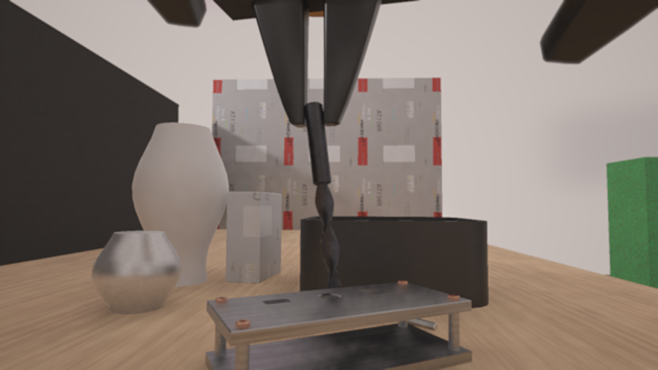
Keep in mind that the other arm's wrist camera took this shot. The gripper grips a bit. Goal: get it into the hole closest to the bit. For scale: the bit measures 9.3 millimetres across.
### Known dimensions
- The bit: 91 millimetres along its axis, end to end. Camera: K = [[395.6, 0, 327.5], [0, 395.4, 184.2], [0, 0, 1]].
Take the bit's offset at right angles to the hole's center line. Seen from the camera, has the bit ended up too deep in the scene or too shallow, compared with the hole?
Too deep
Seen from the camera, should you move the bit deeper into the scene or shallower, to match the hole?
Shallower
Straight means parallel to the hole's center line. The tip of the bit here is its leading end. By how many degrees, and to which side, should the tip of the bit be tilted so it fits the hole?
6.9° to the left
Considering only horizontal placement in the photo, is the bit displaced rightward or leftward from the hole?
It's displaced rightward.
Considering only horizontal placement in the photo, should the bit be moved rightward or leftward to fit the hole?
It should be moved leftward.
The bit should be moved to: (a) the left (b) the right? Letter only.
a
